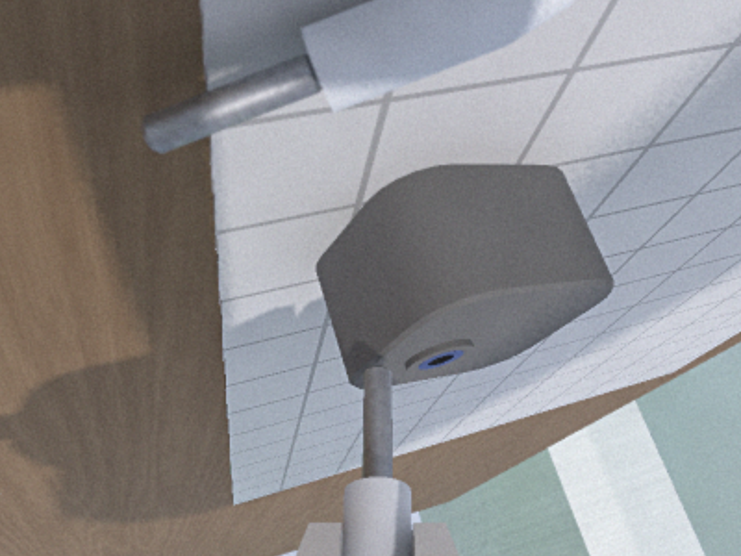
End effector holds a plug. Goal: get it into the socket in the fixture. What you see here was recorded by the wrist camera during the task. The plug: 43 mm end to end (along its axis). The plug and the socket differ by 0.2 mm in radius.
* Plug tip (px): (377, 370)
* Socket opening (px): (440, 359)
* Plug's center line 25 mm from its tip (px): (377, 546)
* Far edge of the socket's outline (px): (441, 363)
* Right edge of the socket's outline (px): (454, 355)
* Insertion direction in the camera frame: [-0.30, -0.87, 0.39]
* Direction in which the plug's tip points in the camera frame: [-0.01, -0.75, 0.66]
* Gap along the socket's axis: 0.7 mm
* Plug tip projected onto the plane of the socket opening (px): (376, 365)
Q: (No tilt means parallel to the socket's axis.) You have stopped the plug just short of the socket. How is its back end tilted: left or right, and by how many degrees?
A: Left, 14.5°
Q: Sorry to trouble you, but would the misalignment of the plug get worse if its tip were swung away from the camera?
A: Yes
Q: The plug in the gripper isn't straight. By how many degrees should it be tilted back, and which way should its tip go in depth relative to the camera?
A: 19.6°, tip toward the camera
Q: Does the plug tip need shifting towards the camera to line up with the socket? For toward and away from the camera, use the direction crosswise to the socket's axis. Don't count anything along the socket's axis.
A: No
